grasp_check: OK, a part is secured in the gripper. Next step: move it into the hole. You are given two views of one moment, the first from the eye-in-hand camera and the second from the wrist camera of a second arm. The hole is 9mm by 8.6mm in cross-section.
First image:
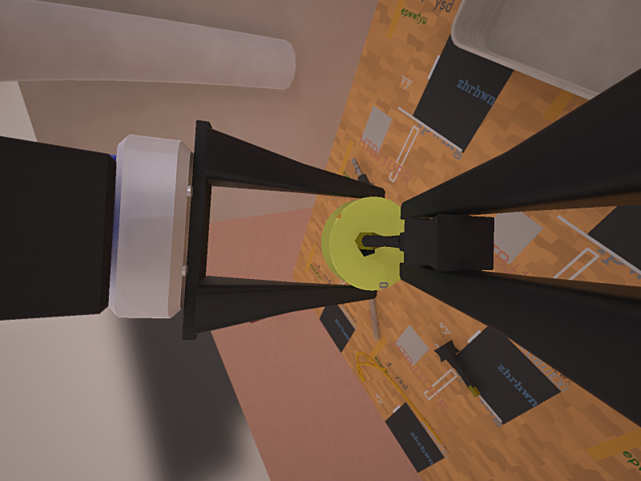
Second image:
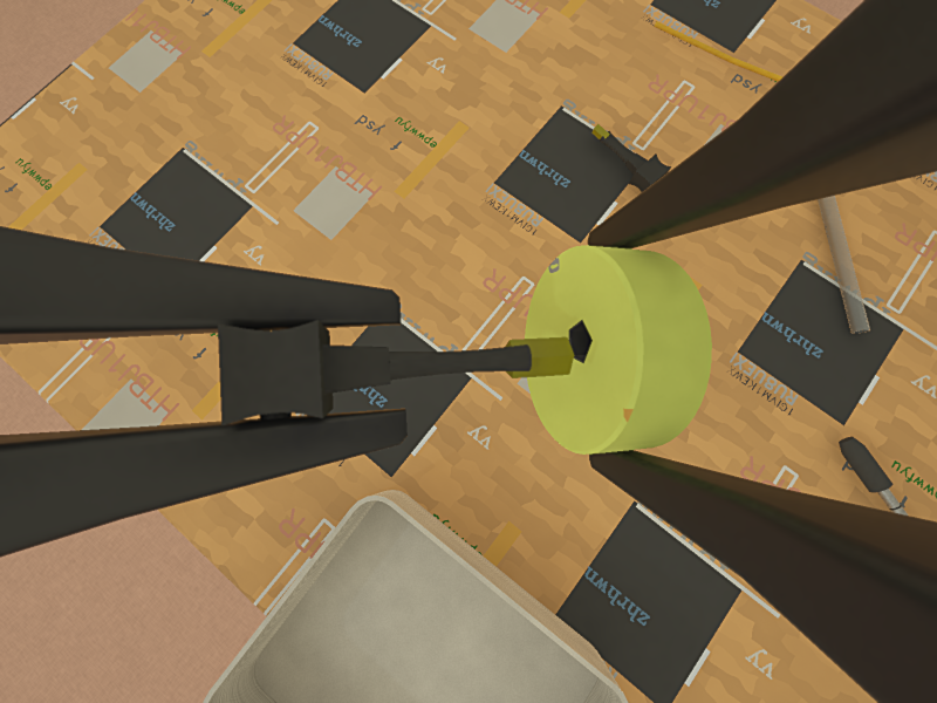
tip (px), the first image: [361, 240]
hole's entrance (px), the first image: [367, 247]
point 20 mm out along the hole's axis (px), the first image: [384, 249]
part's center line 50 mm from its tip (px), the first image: [437, 242]
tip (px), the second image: [566, 356]
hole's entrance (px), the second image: [579, 341]
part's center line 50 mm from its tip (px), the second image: [310, 370]
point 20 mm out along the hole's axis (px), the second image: [495, 342]
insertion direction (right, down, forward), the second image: [0.94, -0.01, 0.34]
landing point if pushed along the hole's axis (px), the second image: [594, 355]
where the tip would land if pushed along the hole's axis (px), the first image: [356, 240]

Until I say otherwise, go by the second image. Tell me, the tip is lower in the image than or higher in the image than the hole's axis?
lower

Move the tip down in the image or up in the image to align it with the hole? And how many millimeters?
up, 3.0 mm

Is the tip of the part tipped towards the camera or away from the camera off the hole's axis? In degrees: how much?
towards, 8°

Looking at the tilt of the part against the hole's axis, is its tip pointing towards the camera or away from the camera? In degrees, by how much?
towards, 8°

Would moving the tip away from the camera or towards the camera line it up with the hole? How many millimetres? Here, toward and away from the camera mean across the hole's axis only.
away, 5.9 mm

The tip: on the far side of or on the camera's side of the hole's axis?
camera's side

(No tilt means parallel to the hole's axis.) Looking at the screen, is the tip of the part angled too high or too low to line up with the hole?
Too high

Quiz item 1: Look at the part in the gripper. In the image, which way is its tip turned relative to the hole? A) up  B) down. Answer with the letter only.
A

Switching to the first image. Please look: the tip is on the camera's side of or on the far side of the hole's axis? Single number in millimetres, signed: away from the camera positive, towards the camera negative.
-6.0

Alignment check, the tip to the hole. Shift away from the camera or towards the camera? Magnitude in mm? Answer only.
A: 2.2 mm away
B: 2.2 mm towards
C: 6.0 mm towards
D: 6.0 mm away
D

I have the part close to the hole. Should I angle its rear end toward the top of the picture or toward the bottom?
Bottom

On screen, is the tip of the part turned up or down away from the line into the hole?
down
